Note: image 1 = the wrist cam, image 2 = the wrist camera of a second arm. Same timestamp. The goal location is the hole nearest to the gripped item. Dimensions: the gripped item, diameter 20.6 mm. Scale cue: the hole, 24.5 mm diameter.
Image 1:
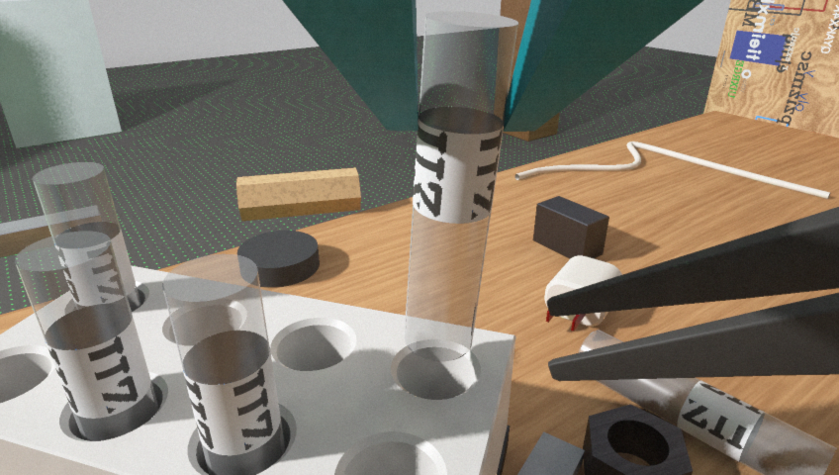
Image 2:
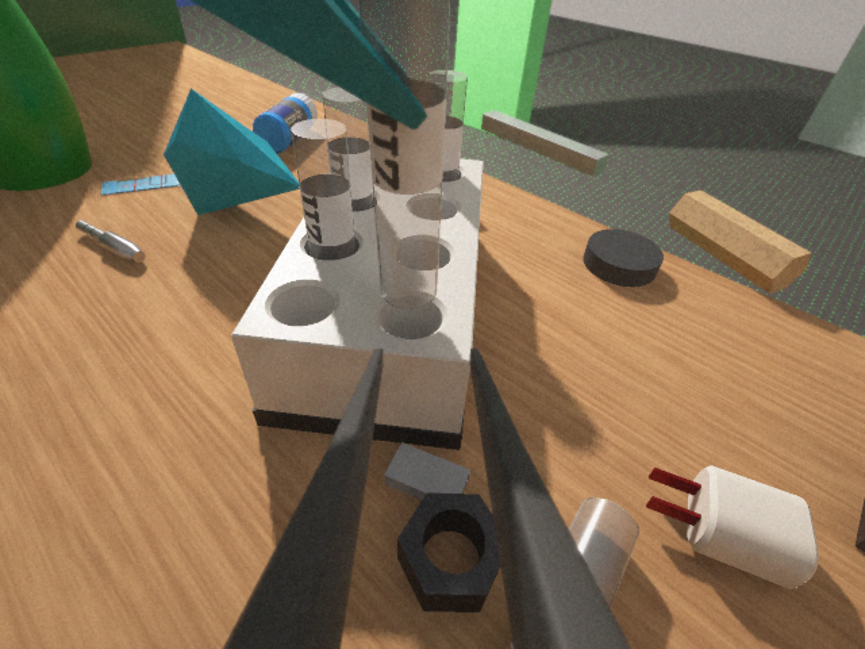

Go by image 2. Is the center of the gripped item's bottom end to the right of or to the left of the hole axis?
Left

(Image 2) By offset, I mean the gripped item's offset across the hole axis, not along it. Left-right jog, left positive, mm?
-1 mm

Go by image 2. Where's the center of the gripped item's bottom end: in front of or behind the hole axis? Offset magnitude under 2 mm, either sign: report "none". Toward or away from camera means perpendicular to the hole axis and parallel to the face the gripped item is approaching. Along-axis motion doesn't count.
none

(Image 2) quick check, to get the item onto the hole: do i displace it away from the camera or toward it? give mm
away from the camera, 1 mm

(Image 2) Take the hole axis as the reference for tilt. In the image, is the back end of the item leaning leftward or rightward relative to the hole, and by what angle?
Leftward, 1.5°

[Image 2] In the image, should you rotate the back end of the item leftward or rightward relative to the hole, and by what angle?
Rightward, 1.5°

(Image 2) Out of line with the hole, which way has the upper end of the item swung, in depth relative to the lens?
Toward the lens

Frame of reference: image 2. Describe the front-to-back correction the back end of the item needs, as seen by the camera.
Leaning away from the camera

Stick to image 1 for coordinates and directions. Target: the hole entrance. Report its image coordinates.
(435, 367)

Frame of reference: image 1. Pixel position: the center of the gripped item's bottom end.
(437, 340)

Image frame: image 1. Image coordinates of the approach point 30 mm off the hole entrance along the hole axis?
(437, 286)

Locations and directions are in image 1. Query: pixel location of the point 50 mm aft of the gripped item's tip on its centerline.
(453, 190)

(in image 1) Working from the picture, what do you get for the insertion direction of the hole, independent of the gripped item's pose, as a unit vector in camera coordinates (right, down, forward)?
[0.00, 0.89, 0.46]

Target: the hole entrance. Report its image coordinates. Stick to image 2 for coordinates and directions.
(410, 313)

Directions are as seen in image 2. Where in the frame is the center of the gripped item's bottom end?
(408, 291)

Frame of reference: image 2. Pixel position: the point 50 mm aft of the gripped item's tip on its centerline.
(407, 162)

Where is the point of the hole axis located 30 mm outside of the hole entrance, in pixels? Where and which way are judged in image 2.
(412, 246)

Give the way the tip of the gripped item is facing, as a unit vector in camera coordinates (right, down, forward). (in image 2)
[-0.02, 0.69, 0.73]

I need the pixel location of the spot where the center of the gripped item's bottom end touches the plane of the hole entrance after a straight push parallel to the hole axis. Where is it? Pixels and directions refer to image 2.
(408, 314)

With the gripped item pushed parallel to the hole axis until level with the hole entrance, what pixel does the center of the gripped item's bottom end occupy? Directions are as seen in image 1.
(437, 369)

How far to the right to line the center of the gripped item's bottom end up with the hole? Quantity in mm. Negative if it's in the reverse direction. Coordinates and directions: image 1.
-1

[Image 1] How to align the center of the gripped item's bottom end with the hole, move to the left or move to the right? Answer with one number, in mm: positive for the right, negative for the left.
-1
